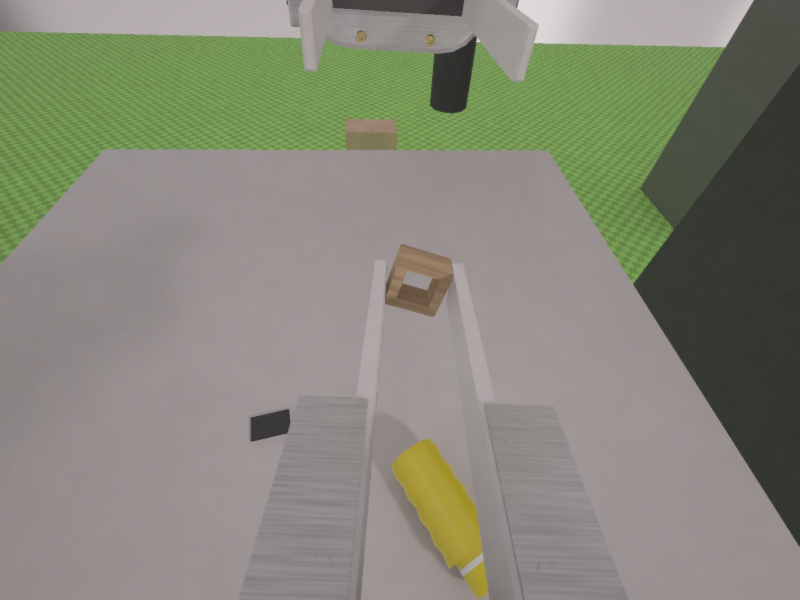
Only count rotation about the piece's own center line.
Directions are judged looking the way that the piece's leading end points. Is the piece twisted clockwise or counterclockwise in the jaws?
clockwise

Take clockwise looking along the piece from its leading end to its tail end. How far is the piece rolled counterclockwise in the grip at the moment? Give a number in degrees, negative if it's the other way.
16

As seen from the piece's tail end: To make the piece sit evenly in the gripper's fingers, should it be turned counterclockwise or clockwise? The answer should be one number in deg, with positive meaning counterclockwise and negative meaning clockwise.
16

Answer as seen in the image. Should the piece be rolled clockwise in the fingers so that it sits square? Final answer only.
no
